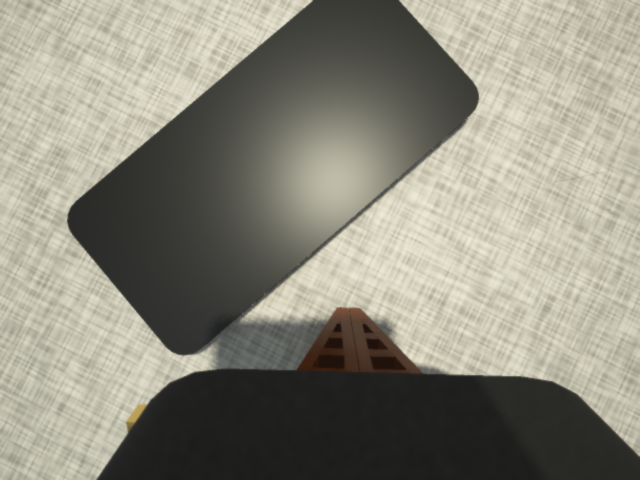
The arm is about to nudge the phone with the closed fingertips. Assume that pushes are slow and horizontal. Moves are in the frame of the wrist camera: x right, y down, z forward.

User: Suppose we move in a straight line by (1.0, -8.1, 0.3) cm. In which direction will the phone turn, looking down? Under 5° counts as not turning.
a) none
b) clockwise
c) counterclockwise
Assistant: c

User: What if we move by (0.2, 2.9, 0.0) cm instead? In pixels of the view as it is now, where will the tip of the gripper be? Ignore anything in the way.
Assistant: (353, 400)
